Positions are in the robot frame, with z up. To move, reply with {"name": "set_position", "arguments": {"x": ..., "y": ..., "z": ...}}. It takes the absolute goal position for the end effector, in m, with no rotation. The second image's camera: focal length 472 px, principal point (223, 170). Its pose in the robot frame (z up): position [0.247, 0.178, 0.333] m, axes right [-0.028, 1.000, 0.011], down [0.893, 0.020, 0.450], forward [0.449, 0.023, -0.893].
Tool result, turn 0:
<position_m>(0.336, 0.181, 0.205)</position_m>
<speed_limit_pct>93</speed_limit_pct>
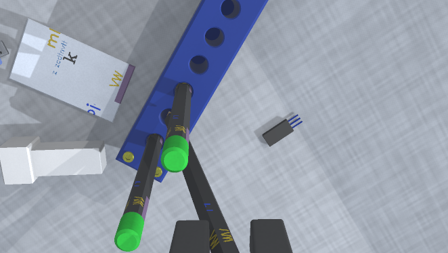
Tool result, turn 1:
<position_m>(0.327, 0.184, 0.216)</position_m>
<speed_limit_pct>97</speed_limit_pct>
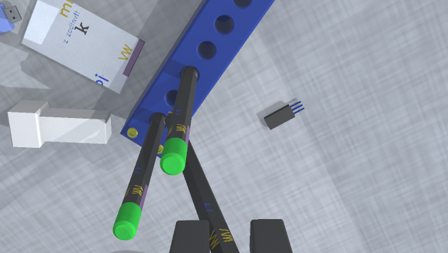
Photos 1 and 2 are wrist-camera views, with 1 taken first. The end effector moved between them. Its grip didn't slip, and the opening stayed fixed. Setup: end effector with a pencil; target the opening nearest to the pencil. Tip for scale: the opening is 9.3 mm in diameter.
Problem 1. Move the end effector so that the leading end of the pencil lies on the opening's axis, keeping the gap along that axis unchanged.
{"name": "set_position", "arguments": {"x": 0.325, "y": 0.185, "z": 0.216}}
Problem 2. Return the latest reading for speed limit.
97%
